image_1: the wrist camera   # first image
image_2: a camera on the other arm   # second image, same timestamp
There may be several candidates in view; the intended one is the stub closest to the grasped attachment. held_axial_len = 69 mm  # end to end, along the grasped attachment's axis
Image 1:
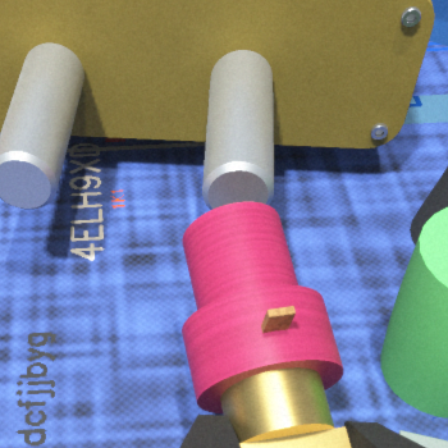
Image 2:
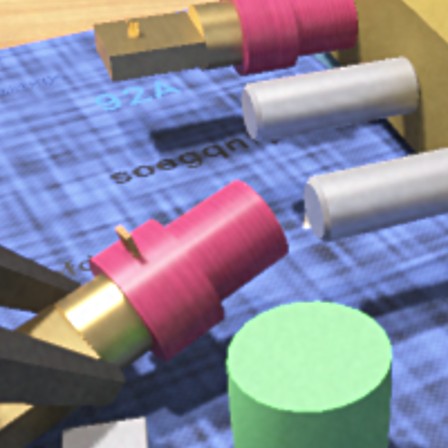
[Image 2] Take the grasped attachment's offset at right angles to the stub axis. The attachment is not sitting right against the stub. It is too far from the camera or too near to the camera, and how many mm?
Too far from the camera, by 0.7 mm.
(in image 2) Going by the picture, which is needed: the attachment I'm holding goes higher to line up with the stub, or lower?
lower
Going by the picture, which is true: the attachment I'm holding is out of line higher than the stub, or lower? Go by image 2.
higher
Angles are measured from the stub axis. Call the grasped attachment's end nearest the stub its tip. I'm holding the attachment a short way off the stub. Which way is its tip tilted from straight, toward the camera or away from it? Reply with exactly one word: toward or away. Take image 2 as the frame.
away
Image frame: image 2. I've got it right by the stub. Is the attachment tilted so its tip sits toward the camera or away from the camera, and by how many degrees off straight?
Tip away from the camera, 3°
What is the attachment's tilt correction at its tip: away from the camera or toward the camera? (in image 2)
The tip needs 3° toward the camera.
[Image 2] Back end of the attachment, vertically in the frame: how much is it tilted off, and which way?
22°, down
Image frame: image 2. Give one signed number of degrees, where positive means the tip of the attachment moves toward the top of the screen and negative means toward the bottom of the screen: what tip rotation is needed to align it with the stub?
-22
